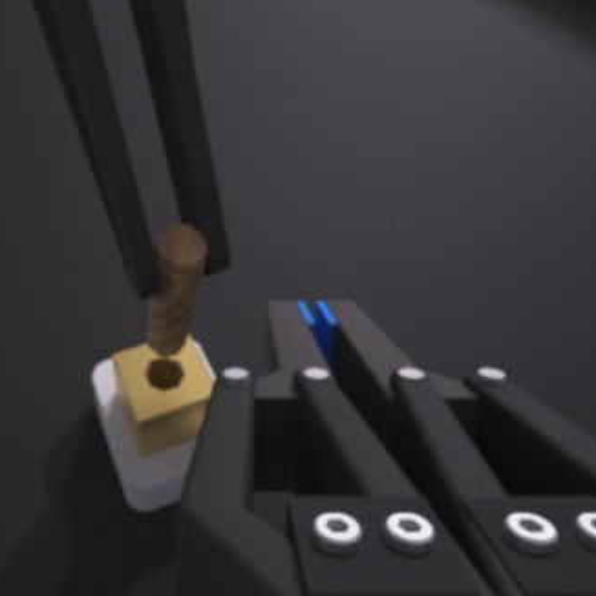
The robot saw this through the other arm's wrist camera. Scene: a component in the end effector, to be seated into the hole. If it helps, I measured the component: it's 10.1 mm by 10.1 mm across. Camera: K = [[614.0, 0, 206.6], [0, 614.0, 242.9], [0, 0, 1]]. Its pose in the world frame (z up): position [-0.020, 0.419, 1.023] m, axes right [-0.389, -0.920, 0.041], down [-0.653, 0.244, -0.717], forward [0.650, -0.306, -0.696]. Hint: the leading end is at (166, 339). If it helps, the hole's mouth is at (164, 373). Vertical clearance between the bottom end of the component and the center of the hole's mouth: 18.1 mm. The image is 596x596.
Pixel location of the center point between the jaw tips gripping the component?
(179, 280)

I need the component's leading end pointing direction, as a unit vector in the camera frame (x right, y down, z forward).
[-0.13, 0.58, 0.81]

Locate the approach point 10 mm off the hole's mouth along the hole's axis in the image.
(164, 353)

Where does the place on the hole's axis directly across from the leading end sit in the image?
(164, 335)

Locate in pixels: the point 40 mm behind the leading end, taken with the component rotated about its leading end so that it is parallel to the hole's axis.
(165, 229)

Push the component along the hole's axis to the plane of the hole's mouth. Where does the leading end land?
(166, 377)

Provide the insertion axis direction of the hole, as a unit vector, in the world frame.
[0.00, 0.00, -1.00]

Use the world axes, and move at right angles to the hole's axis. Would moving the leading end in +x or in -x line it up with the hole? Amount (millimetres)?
+x, 1.5 mm

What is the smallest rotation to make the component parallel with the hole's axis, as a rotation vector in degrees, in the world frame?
[-1, 11, 0]

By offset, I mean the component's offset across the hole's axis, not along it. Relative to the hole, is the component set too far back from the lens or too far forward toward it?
Too far forward toward the lens, 1.4 mm.

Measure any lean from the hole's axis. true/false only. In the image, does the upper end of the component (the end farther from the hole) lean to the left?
false

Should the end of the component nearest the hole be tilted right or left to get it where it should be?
right

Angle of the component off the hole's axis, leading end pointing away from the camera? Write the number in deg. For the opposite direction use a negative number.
10

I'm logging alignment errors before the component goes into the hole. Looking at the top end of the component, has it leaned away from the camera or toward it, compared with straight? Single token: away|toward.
toward
